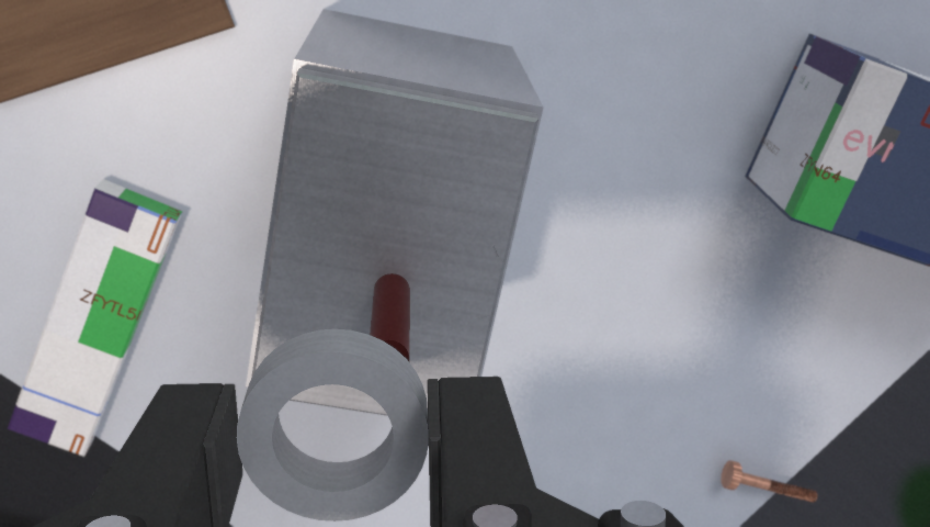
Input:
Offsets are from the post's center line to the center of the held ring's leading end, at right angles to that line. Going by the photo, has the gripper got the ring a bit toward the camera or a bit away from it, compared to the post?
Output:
A bit away from the camera, 5 mm.
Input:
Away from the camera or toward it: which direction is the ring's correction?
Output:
Toward the camera.
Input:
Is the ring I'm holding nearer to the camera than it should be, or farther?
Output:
It's farther than it should be.
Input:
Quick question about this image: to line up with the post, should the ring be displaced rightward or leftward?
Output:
It should be displaced rightward.
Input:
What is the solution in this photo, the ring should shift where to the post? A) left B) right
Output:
B
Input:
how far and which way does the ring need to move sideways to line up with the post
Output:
7 mm right
